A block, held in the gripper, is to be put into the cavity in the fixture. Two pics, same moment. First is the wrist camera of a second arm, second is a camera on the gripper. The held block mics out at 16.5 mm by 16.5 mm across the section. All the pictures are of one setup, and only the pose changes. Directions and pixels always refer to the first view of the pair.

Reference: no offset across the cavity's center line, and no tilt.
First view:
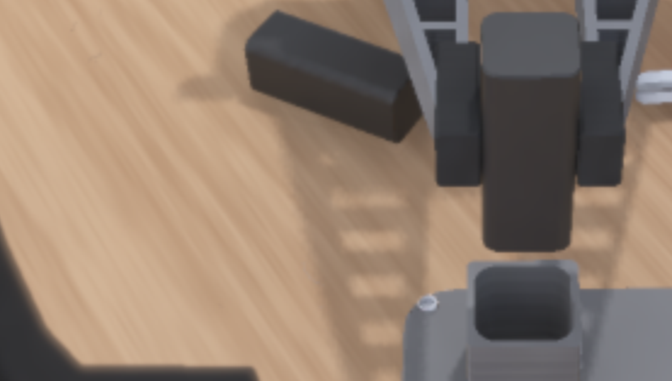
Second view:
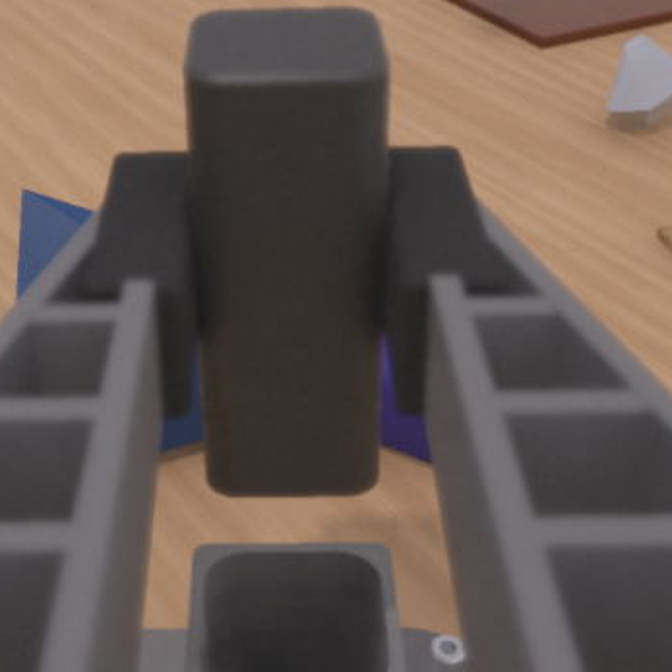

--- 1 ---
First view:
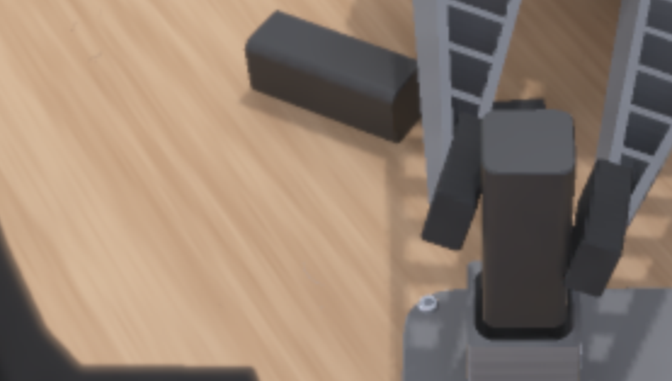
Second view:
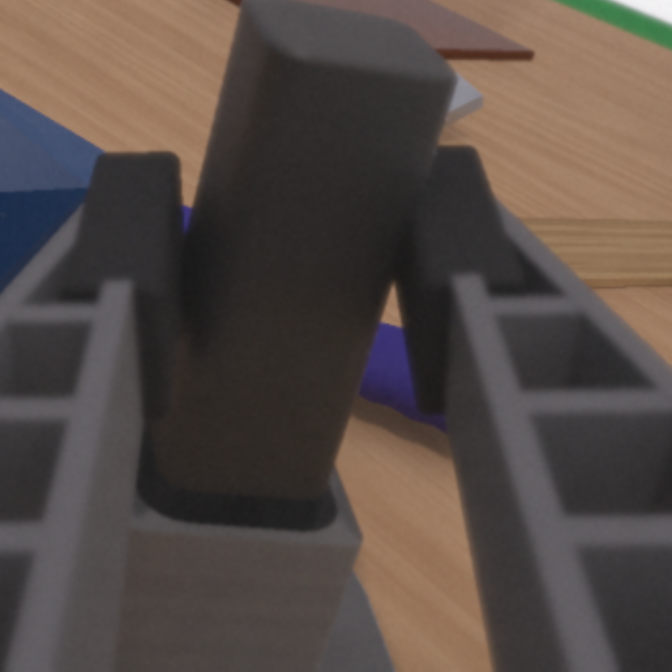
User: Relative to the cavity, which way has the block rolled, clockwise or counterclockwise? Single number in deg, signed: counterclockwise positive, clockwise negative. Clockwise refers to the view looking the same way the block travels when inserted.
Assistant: 0
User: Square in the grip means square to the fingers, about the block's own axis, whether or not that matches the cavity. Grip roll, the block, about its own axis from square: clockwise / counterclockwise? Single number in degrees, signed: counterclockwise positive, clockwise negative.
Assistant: 11
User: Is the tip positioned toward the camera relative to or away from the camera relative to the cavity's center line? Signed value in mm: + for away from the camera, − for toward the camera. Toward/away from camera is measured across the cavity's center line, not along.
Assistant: -0.1

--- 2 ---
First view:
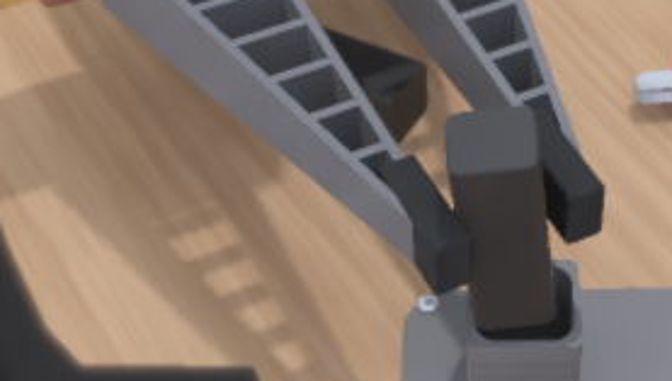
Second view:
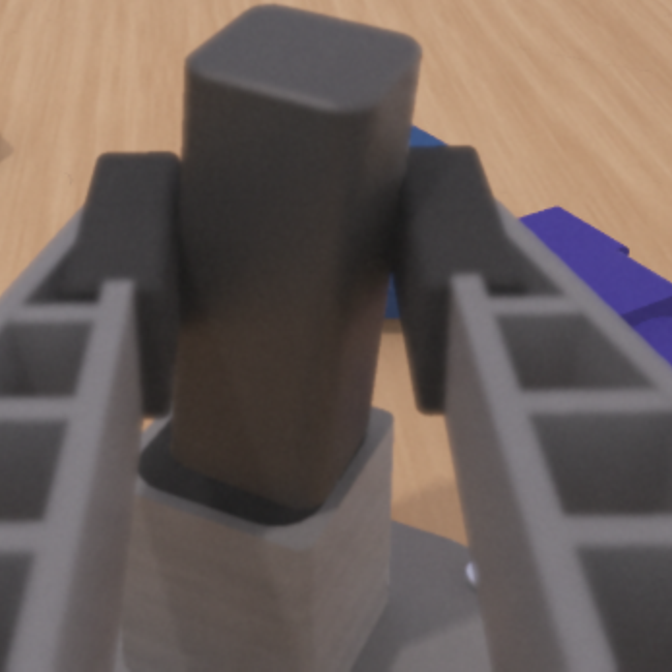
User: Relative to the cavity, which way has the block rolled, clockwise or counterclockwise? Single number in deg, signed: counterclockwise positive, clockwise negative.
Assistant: 2
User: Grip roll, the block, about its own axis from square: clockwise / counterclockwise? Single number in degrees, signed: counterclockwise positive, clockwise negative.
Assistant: -25
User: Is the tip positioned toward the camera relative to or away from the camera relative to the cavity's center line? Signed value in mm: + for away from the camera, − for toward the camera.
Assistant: -0.1
